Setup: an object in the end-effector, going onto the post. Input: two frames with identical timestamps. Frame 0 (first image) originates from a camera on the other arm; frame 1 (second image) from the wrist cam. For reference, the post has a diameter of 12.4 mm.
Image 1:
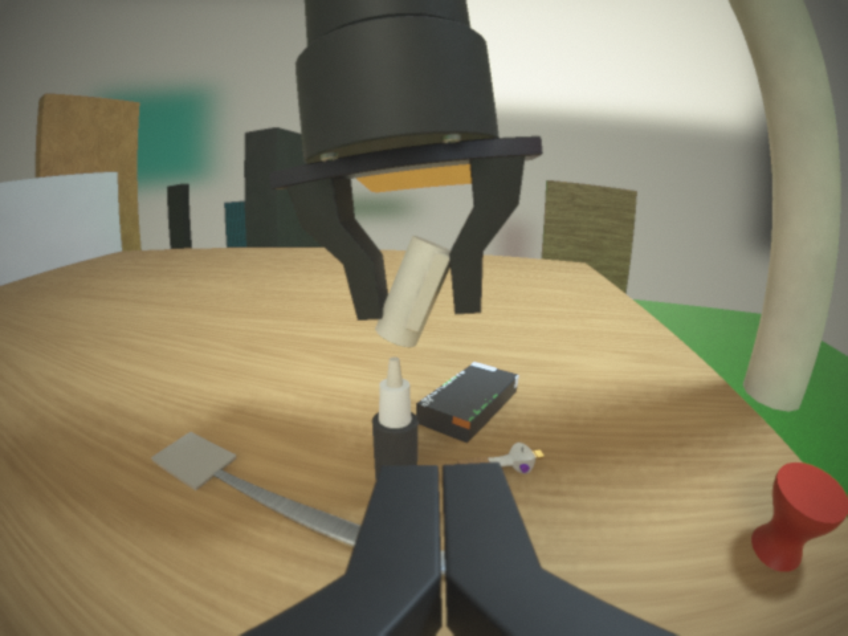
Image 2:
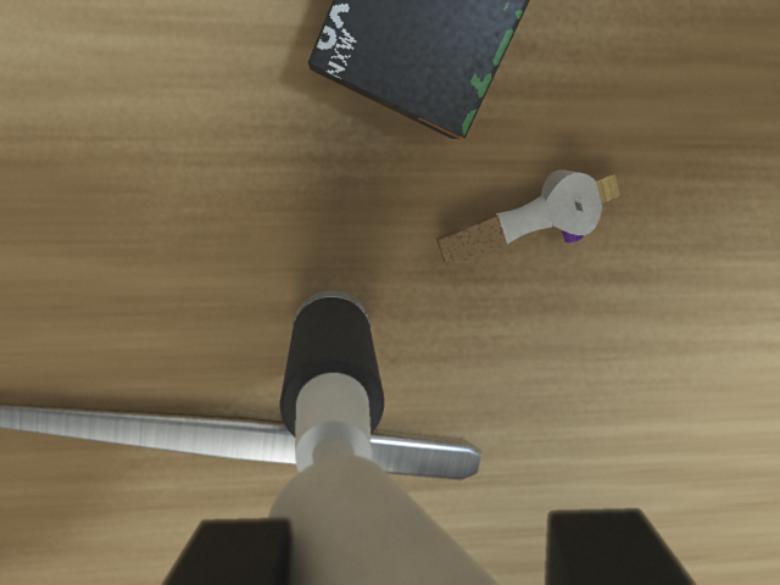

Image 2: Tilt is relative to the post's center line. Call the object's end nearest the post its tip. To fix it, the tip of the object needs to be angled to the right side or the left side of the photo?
It needs to be angled to the right side.

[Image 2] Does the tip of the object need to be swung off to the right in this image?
Yes.

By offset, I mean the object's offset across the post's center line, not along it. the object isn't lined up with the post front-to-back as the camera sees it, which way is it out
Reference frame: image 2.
forward, toward the camera

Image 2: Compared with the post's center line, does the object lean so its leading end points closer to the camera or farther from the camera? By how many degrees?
farther, 6.0°
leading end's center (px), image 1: (395, 336)
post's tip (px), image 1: (394, 359)
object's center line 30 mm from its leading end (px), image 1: (428, 259)
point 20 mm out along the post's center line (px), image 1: (394, 305)
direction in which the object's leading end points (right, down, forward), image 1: [-0.38, 0.89, 0.26]
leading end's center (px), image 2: (333, 520)
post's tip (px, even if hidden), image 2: (334, 499)
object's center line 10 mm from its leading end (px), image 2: (369, 573)
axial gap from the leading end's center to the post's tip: 7.6 mm
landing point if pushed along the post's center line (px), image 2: (332, 481)
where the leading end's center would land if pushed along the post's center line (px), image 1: (395, 356)

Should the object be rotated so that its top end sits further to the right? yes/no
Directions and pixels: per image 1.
no
